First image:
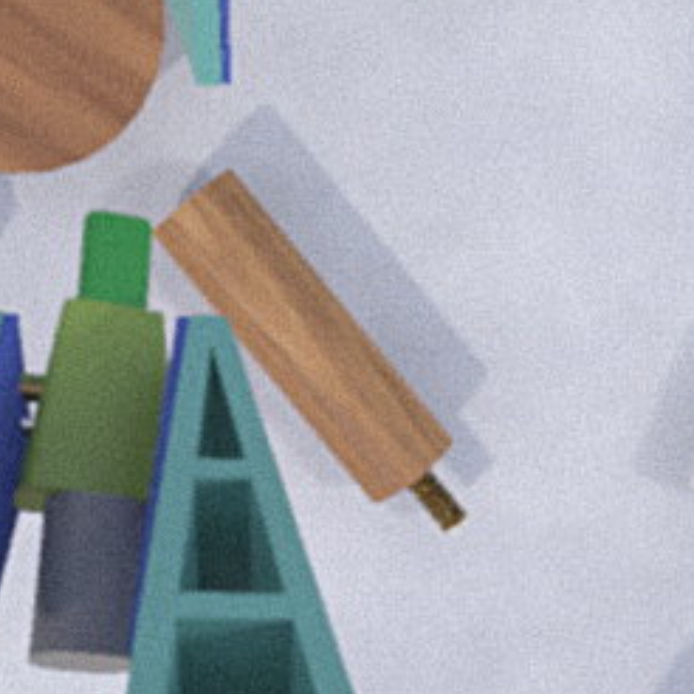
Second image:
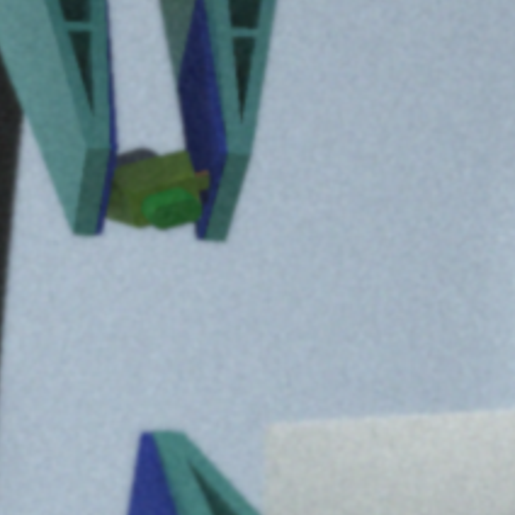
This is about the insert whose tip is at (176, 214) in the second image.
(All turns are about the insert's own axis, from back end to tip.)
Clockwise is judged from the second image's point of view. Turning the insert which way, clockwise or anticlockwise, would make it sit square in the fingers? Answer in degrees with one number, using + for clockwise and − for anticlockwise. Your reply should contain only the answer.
17.9

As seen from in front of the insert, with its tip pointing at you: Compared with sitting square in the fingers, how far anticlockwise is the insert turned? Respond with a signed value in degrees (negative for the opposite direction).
17.9
